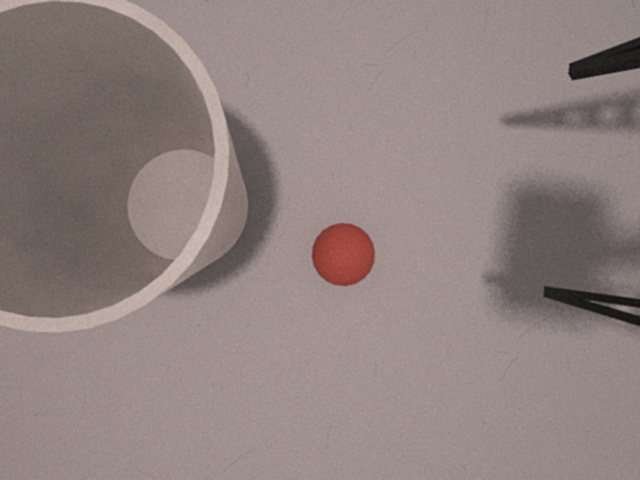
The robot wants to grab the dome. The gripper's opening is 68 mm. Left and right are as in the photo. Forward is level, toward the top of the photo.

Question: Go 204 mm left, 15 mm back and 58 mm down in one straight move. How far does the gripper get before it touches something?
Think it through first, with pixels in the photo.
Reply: Path of the gripper's tip: (558, 180) to (50, 236)
Height above the table: 64 mm to 6 mm
After 127 mm, a finger hits the cup at (216, 135).
Answer: About 127 mm
